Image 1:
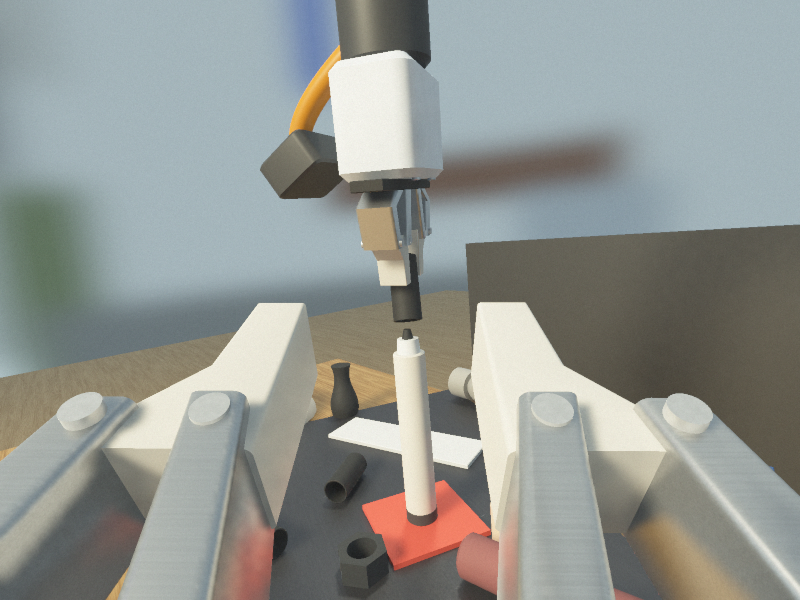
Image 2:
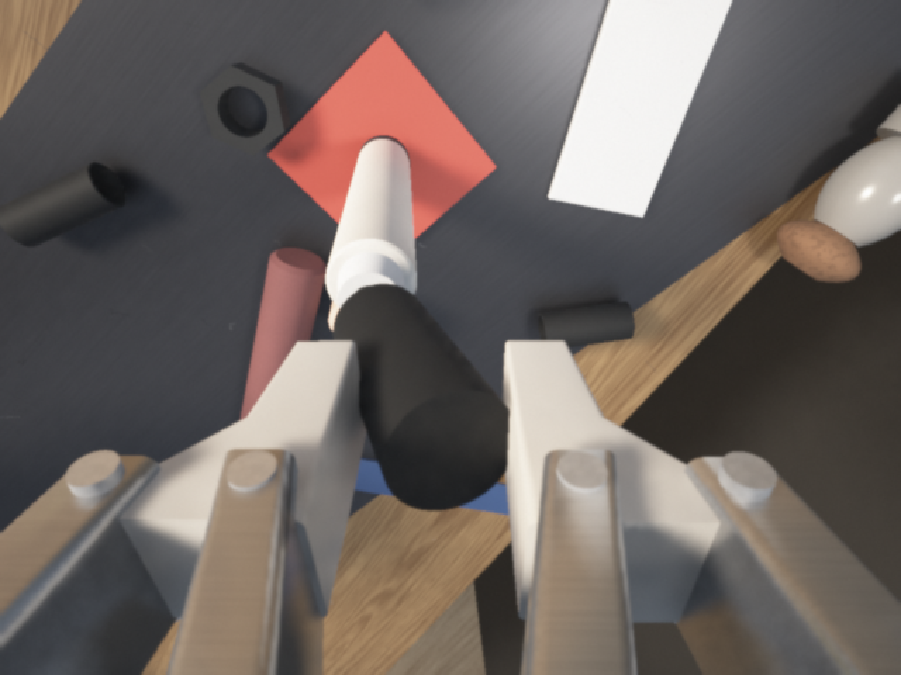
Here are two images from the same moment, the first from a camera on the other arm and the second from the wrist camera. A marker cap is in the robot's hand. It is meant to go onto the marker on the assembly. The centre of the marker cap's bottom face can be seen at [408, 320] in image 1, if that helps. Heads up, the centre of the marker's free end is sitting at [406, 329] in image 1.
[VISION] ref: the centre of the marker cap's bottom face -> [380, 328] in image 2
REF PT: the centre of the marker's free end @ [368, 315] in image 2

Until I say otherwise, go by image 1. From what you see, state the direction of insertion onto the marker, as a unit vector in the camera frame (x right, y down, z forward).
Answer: [0.08, 0.99, 0.14]
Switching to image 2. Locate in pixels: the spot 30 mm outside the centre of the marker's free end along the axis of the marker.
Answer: [357, 414]
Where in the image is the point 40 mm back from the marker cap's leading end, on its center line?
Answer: [452, 452]
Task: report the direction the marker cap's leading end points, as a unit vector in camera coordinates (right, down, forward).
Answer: [-0.33, -0.40, 0.86]
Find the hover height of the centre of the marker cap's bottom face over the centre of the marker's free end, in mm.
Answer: 4.6 mm
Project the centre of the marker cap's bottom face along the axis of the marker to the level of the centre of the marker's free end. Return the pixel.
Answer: [381, 316]
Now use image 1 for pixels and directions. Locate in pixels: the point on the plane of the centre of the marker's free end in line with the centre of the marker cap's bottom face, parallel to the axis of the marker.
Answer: [408, 328]
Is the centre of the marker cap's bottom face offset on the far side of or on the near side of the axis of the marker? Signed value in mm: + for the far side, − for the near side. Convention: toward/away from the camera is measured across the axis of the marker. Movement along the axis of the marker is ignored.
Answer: 2.3
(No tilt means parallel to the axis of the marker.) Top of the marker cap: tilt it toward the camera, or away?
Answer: Toward
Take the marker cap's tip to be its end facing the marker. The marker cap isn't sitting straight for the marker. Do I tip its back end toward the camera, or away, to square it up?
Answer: Toward
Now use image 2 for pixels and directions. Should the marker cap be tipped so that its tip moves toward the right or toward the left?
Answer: Its tip should move toward the right.
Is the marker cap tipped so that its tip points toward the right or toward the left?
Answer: Its tip points toward the left.
